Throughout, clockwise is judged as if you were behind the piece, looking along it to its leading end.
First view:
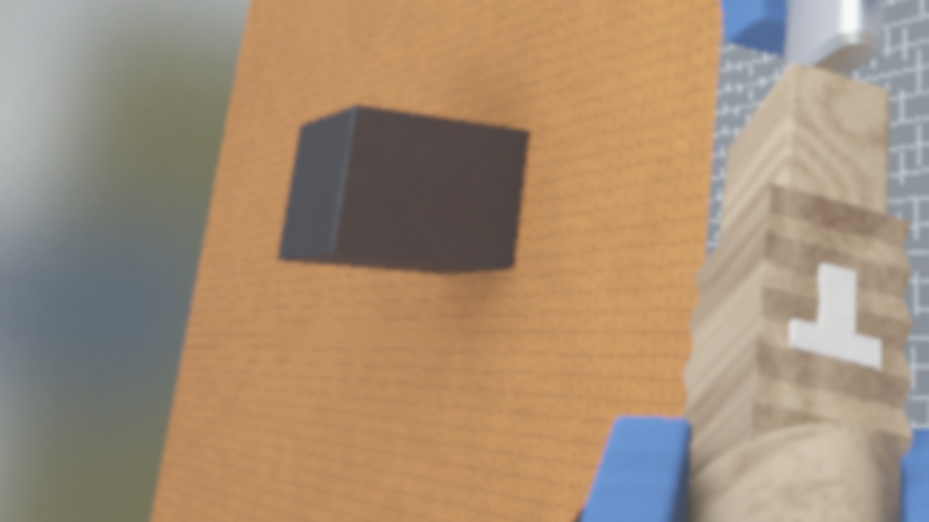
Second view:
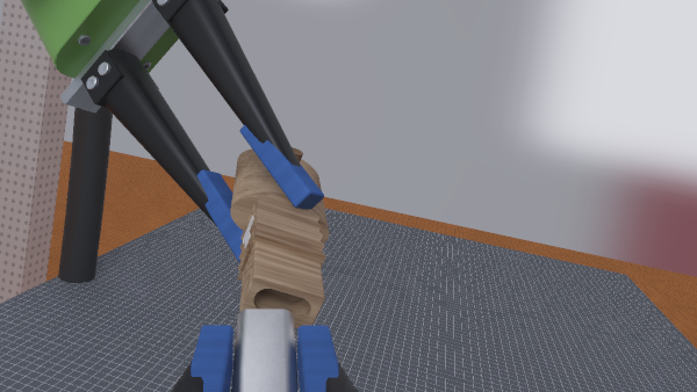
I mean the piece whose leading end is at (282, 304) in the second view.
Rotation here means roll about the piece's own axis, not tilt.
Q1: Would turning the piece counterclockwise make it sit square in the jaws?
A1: yes
